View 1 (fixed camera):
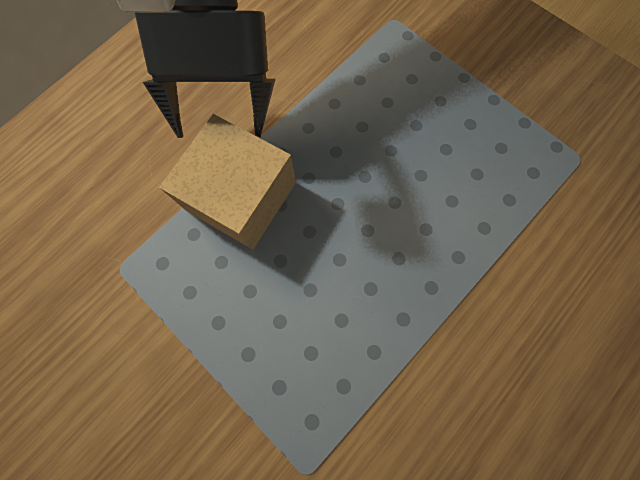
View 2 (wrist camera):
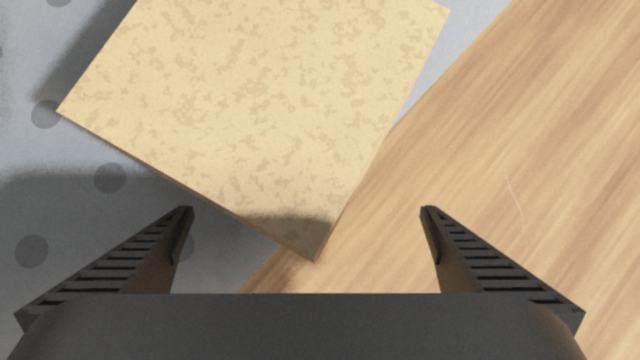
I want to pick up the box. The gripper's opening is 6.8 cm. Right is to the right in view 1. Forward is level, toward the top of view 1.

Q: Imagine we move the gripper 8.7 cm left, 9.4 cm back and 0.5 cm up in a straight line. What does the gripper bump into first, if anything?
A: The box
